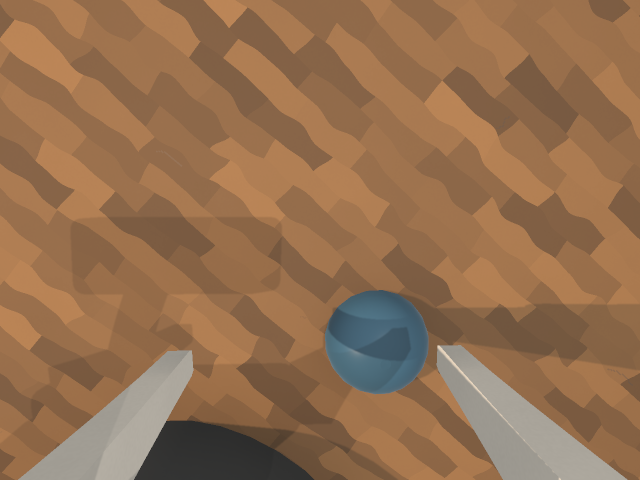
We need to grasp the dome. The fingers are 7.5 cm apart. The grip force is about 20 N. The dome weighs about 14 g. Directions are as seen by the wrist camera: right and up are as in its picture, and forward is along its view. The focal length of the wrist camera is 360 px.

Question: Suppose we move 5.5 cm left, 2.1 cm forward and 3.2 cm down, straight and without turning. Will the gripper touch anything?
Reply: No.

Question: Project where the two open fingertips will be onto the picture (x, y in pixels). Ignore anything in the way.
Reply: (63, 428) and (269, 423)

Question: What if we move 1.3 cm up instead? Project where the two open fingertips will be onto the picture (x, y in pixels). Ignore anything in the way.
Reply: (192, 317) and (437, 312)

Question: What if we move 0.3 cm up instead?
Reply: (192, 349) and (437, 344)
